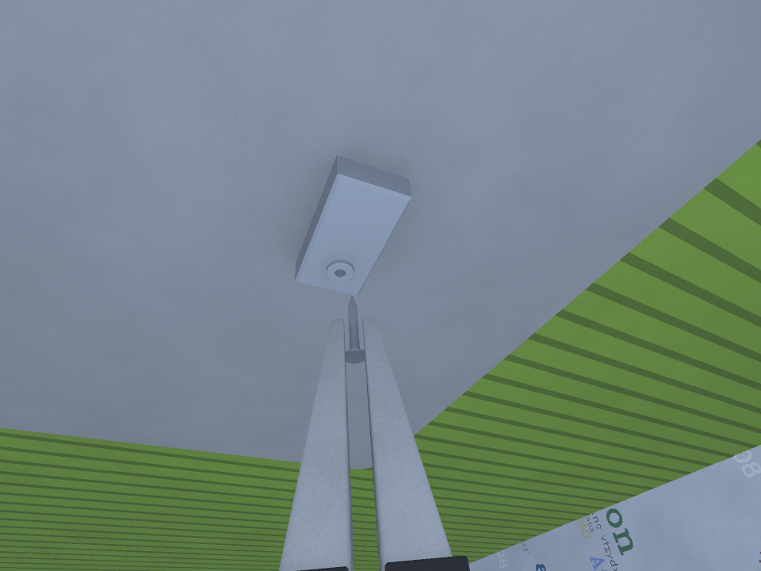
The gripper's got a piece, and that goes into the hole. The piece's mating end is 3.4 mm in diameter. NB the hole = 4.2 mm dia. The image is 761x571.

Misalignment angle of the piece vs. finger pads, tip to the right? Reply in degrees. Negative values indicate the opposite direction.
0

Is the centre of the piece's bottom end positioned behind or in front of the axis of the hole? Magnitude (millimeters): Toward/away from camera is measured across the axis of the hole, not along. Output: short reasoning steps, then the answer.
Tip at (351, 296), hole at (340, 274)
Gap along the axis ≈ 8.2 mm
Pushed straight in, it lands at (351, 281)
Its miss has a component of 7.4 px away from the viewer
Scale that way ≈ 1.83 px/mm
Offset = 7.4 / 1.83 = 4.0 mm
Answer: behind, 4.0 mm

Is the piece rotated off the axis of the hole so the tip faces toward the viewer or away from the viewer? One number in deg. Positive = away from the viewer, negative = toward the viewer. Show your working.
If it were straight, the piece would be seen about 48° from end-on
It's seen about 48° from end-on
Its tail end leans 48 - 48 = 0°
Answer: 0
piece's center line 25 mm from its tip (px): (354, 350)
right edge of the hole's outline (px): (345, 273)
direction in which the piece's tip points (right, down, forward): [-0.08, -0.73, 0.68]
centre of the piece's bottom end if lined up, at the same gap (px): (340, 289)
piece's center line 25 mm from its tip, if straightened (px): (354, 350)
